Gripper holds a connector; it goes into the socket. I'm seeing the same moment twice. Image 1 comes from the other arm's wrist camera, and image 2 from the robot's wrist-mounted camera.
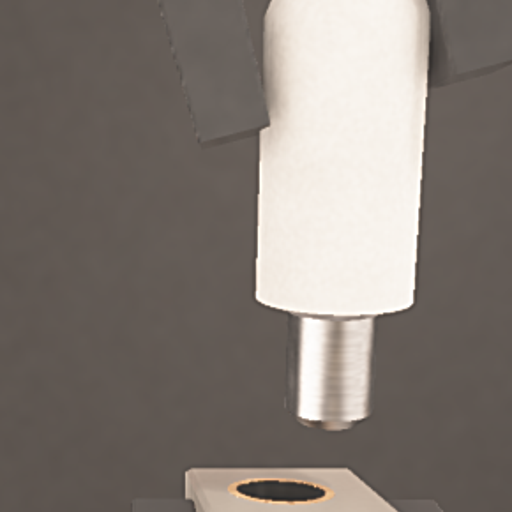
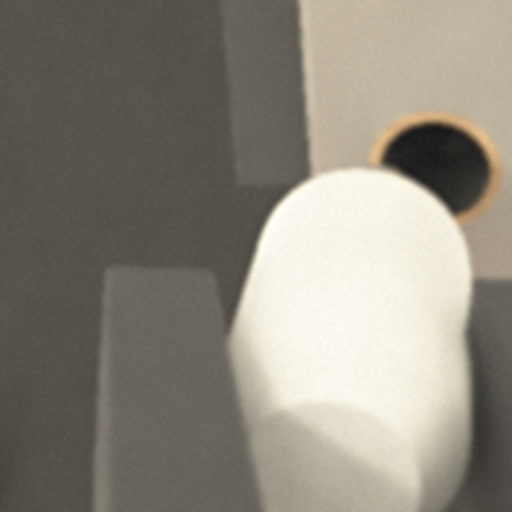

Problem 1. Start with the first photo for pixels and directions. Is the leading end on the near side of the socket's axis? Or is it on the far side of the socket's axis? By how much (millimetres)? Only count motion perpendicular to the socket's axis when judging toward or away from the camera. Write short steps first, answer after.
The first photo: leading end at (327, 419), socket at (280, 490)
The second photo: leading end at (371, 212), socket at (434, 170)
Let g be the gap along the axis, d the offset away from the first photo's camera, and s the offset to the right in the first photo
s ≈ 5.0 mm
In the first photo it looks 8.2 mm out along the axis: 0.97 g + 0.24 d - 0.01 s = 8.2
In the second photo it looks 4.1 mm out along the axis: 0.44 g + 0.89 d - 0.11 s = 4.1
Solving: g = 8.2 mm, d = 1.2 mm
So: 1.2 mm to the far side
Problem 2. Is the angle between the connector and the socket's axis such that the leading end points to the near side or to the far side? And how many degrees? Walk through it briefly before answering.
If it were straight, the connector would be seen about 80° from end-on
It's seen about 72° from end-on
Its back end leans 80 - 72 = 8° to the near side, so its leading end points to the far side
So: 8 deg to the far side
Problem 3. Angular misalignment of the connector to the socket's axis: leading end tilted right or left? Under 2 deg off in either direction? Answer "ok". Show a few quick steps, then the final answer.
Leading end at (327, 419)
30 mm back along its center line: (339, 149)
If it were straight, that would be at (335, 150)
The difference has a component of 3.7 px right
At about 9.57 px/mm, that's 3.7 / 9.57 = 0.4 mm
Its back end leans asin(0.4 / 30) = 1° that way, so its leading end points left
So: ok
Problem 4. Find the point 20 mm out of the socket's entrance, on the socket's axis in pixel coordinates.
(284, 314)
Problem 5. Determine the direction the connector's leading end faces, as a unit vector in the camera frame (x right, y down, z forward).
[0.02, 0.97, 0.24]
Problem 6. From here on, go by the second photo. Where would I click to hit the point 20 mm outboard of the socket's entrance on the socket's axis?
(426, 279)
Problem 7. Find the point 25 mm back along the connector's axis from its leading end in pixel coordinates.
(354, 321)
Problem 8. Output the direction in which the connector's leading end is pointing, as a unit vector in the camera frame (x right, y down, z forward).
[0.25, -0.21, 0.95]
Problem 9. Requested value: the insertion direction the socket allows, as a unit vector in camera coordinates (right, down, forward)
[0.25, -0.35, 0.90]
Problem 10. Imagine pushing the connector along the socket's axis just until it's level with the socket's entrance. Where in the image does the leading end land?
(377, 171)
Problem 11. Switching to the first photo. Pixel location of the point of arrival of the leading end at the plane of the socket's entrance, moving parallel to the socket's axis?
(325, 490)
